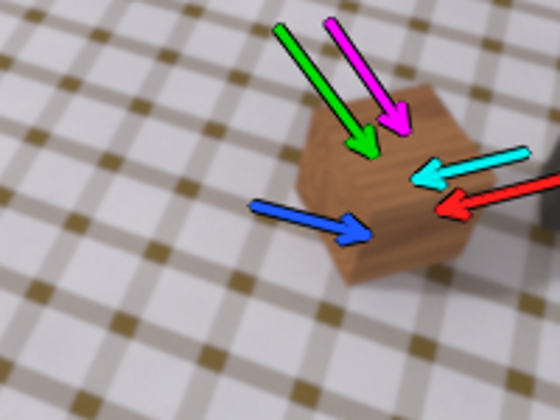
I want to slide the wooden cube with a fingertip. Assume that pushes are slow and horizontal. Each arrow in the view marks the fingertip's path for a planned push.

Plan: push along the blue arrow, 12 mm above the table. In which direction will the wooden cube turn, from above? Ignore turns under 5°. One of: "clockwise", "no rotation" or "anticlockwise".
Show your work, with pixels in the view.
The push goes from (254, 205) to (365, 234).
In the view, it goes mostly right.
The center of mass is at (388, 184). Projected to the push's height, it's at (384, 194).
The push's line passes below the center of mass.
Pushing right, below the center of mass, turns it counterclockwise.
Answer: anticlockwise
